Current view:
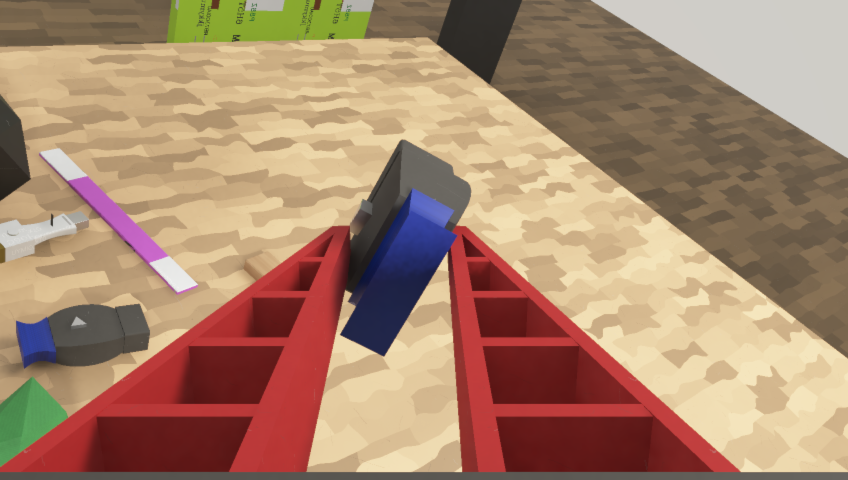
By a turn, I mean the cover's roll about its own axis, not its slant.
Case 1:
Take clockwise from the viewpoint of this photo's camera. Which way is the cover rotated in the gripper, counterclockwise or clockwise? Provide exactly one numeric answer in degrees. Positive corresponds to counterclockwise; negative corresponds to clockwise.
-29
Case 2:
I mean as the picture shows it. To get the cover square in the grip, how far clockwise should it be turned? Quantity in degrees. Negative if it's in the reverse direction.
-29
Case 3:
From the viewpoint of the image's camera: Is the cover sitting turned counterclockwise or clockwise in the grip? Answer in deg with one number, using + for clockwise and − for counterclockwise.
29
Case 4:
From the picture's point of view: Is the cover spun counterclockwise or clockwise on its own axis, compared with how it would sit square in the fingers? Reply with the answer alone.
clockwise
